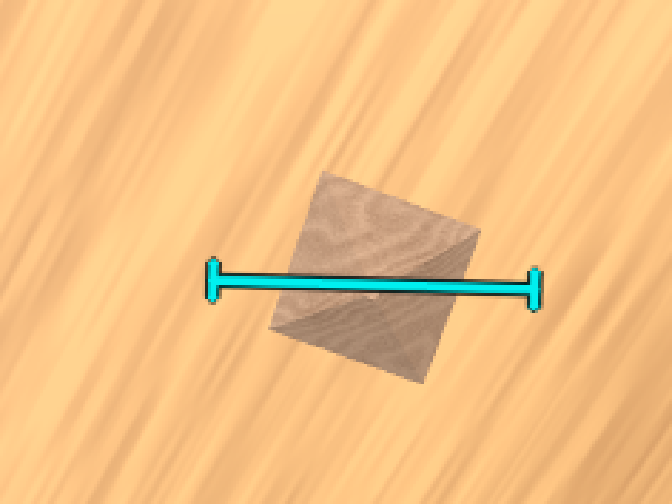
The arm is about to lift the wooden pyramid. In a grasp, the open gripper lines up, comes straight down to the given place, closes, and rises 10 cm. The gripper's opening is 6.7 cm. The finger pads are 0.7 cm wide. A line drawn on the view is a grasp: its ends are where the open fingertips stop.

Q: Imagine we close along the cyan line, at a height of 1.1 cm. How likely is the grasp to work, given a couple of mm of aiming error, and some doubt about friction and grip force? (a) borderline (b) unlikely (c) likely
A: b
